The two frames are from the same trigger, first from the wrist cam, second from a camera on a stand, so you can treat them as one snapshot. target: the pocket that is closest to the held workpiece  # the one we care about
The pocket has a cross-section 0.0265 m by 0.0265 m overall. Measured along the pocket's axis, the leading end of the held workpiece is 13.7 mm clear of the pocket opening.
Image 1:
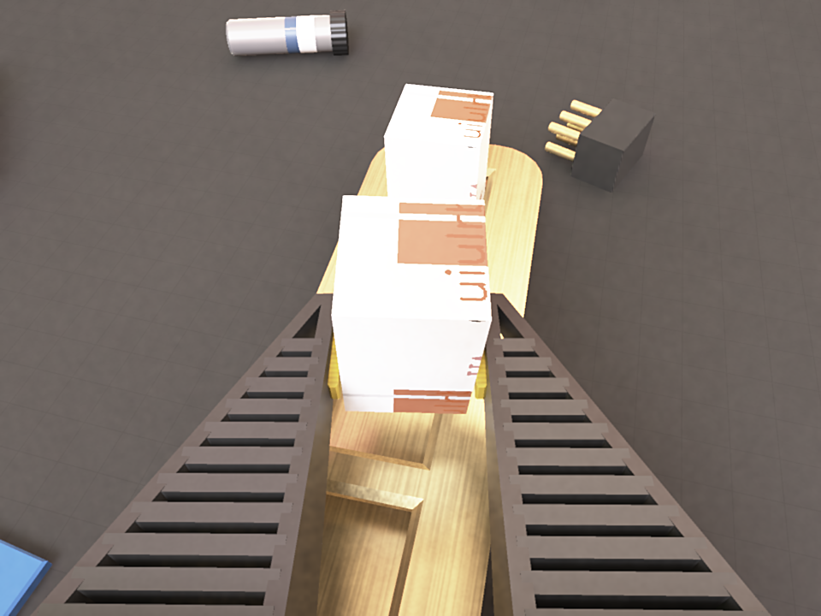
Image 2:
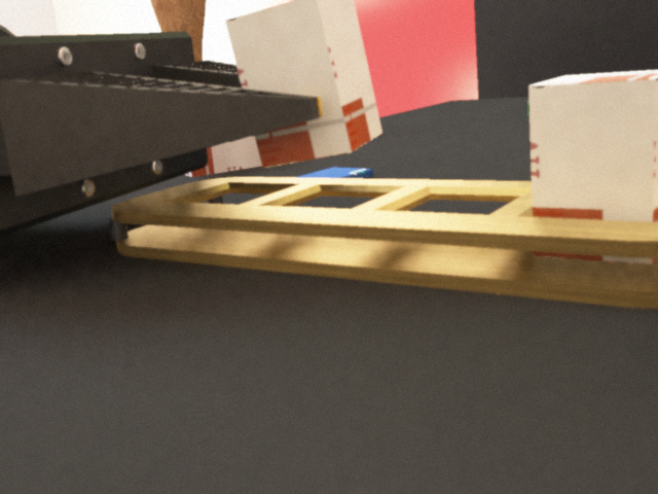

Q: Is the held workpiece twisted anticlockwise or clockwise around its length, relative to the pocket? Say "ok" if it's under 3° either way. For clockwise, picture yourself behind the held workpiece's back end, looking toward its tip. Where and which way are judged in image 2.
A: anticlockwise
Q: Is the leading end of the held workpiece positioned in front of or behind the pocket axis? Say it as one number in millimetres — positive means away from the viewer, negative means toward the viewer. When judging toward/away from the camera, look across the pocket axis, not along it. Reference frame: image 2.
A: -6.9
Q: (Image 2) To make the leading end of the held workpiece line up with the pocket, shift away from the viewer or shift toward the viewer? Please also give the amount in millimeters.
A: 6.9 mm away
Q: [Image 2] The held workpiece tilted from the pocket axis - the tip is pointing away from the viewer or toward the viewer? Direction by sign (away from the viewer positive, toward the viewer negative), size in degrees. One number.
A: 0
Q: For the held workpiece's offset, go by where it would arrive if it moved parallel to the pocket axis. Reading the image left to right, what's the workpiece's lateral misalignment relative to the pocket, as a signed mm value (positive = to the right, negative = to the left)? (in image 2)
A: -1.2 mm
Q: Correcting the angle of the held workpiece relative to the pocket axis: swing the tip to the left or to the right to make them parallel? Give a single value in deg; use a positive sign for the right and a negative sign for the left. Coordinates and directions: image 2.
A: -8
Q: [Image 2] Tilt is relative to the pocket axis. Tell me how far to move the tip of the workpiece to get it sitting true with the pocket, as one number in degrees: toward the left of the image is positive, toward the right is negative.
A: 8°
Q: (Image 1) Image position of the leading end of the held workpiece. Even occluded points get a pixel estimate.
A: (407, 359)
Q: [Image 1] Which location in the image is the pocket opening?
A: (379, 398)
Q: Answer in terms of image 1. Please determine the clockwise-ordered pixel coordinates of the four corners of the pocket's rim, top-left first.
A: (340, 344), (445, 361), (422, 460), (306, 437)
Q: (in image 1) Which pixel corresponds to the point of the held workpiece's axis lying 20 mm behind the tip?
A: (409, 310)
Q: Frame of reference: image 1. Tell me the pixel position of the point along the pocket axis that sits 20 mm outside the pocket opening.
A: (373, 347)
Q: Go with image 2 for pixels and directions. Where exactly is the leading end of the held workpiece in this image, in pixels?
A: (324, 150)
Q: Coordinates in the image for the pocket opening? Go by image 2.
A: (333, 195)
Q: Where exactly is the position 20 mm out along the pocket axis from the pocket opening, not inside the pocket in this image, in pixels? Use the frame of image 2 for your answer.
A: (326, 123)
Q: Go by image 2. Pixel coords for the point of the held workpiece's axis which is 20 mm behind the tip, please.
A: (306, 75)
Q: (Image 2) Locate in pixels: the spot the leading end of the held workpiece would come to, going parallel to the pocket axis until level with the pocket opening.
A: (329, 200)
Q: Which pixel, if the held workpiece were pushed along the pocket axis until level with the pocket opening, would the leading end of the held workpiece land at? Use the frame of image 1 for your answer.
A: (408, 392)
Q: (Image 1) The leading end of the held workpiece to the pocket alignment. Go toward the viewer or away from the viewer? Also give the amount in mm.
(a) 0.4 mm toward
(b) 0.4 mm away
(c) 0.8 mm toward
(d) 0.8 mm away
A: c
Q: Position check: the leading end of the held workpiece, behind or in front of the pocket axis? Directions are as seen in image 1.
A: behind
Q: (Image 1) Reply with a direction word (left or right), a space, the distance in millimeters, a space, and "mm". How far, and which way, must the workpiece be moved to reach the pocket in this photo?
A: left 7.0 mm
